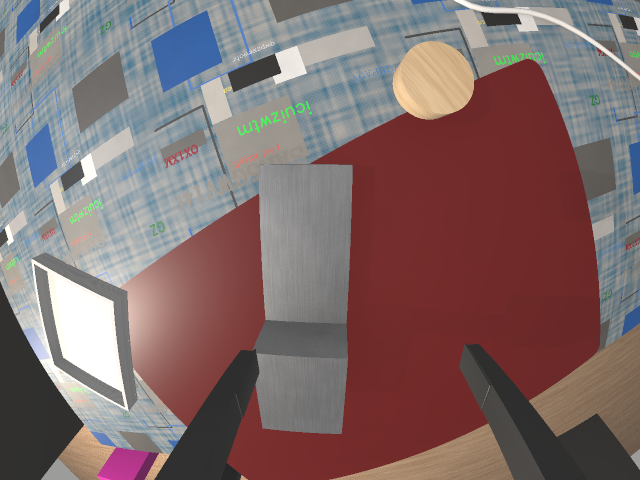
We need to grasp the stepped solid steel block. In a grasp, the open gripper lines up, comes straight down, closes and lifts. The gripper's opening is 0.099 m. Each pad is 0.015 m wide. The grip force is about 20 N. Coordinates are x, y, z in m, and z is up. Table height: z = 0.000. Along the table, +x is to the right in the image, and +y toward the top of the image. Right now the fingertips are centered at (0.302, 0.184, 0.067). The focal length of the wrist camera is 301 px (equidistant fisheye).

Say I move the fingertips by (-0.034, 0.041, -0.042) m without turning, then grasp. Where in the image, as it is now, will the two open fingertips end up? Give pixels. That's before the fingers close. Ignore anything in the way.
(213, 251) and (389, 248)

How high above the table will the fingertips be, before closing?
0.026 m

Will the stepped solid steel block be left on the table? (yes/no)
yes
